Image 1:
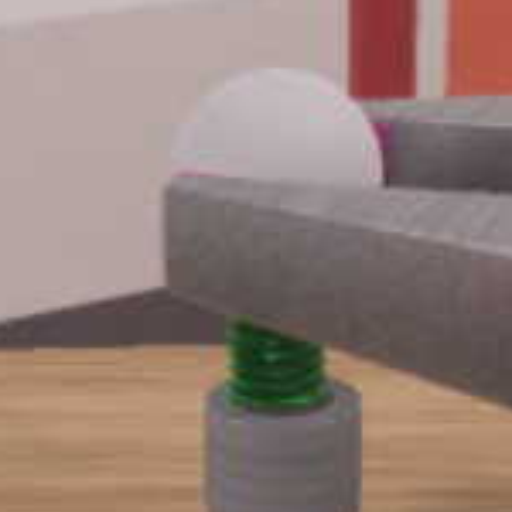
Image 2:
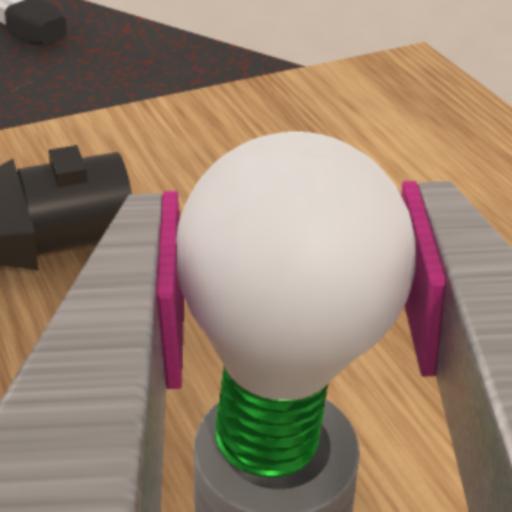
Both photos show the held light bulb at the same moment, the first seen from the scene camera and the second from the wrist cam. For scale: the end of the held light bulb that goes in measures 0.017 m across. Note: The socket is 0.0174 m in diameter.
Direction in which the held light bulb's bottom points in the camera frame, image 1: [0.04, 0.95, 0.30]
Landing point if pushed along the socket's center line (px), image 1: (276, 400)
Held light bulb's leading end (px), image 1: (276, 396)
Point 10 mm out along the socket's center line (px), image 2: (279, 400)
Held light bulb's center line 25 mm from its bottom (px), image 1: (276, 250)
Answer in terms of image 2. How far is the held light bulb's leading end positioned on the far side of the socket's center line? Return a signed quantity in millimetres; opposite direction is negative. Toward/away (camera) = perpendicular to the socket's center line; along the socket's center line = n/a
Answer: 0
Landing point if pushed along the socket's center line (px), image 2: (265, 442)
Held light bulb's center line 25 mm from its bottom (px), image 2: (284, 319)
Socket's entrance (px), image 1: (283, 397)
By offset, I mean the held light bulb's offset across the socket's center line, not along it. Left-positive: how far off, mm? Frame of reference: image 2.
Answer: 2 mm
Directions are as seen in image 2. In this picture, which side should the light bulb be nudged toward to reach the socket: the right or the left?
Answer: It should be nudged toward the right.
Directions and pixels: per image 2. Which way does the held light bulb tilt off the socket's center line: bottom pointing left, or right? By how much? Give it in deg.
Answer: 4° left
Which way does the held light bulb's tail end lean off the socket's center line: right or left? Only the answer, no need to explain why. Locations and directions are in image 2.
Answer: Right
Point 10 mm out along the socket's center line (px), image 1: (283, 342)
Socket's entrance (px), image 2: (276, 444)
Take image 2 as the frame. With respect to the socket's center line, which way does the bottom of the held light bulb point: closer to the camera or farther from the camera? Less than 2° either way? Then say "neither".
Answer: Closer
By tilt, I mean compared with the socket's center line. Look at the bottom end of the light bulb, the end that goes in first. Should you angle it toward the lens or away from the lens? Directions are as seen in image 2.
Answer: away
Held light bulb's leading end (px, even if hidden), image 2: (265, 439)
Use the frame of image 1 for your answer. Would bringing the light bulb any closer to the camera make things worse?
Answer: Yes
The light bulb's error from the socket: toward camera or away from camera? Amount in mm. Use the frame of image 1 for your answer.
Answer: Toward camera, 2 mm.
